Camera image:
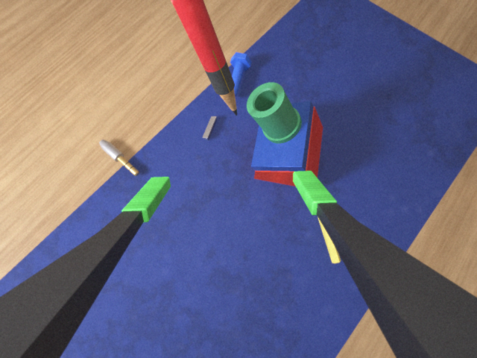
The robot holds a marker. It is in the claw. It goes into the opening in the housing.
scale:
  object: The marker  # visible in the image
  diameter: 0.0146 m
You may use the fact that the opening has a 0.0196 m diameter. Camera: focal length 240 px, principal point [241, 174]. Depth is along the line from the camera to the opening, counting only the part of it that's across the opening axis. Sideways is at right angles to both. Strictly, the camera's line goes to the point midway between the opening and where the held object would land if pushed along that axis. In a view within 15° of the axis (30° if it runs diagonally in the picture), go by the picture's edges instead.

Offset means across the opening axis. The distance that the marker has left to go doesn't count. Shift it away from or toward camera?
Away
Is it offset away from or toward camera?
Toward
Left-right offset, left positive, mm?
24.8 mm
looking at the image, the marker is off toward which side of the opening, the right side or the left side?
the left side
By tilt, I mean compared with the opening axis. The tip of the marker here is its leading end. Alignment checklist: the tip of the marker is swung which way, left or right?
left
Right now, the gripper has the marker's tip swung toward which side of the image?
Left
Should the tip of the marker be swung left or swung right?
It should be swung right.
